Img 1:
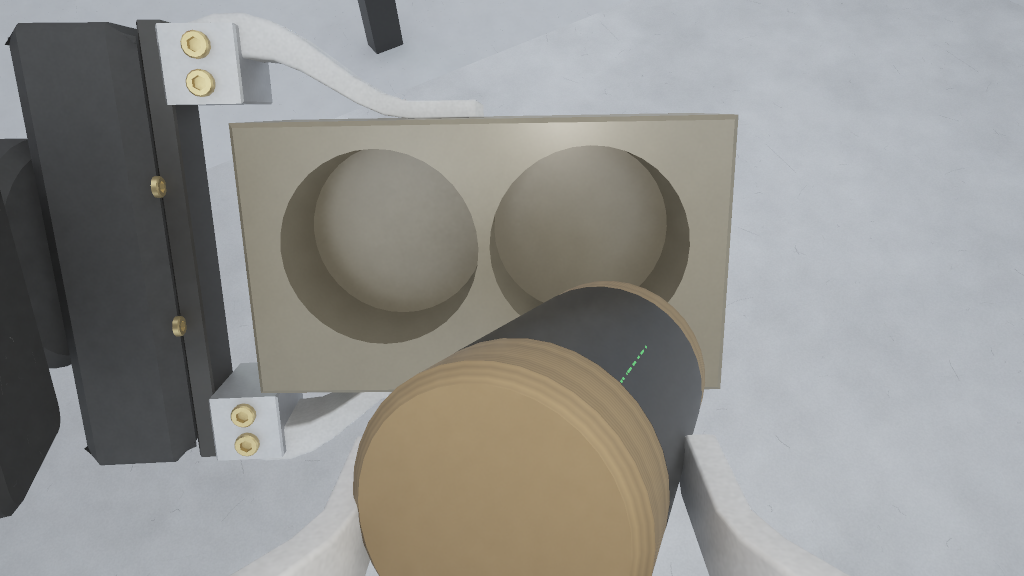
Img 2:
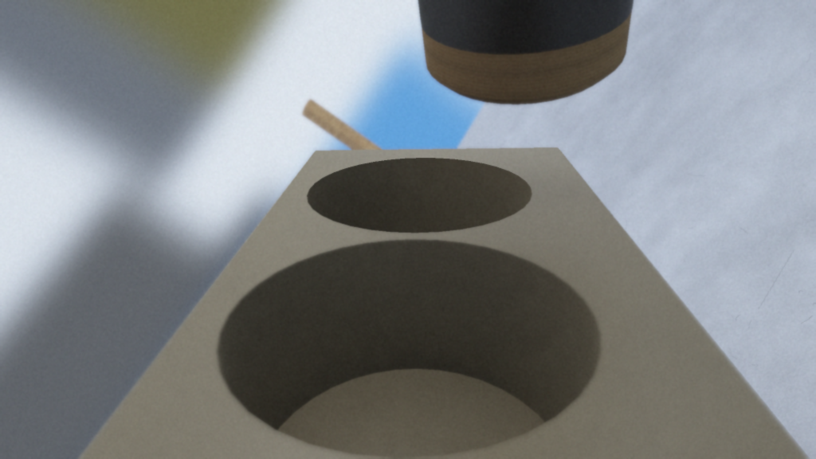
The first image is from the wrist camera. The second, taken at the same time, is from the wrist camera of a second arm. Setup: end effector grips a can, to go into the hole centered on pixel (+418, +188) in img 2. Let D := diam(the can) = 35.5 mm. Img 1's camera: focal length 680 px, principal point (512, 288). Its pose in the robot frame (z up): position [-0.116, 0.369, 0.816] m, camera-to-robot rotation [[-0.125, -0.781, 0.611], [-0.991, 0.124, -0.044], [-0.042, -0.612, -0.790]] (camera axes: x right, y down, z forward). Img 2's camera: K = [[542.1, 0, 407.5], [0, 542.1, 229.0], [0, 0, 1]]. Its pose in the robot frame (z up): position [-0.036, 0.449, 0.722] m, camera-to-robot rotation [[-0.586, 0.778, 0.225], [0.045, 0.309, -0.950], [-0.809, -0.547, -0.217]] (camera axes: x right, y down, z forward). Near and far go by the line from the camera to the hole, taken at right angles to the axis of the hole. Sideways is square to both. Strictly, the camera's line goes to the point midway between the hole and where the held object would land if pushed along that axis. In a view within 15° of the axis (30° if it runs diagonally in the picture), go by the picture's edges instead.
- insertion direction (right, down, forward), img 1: [0.02, -0.26, 0.97]
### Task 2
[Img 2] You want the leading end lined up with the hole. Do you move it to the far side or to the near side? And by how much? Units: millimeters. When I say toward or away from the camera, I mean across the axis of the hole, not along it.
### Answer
near side, 4 mm
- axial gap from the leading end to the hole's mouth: 24 mm
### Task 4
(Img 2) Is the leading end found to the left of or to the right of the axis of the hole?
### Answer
right
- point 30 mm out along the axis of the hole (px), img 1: (604, 280)
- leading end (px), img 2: (522, 60)
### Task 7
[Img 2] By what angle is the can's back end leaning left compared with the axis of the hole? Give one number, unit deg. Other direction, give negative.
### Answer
5
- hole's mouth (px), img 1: (589, 247)
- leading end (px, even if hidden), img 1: (611, 369)
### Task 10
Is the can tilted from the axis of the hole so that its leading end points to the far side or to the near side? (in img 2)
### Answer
far side
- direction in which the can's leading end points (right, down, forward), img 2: [0.14, 0.73, 0.67]
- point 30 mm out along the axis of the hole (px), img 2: (416, 28)
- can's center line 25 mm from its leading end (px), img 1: (579, 409)
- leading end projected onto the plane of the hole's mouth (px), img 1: (598, 330)
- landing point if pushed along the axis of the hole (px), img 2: (515, 183)
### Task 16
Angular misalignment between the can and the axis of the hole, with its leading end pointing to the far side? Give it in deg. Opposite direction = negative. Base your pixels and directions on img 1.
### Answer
13
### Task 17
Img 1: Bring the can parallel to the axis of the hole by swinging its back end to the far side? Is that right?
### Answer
yes
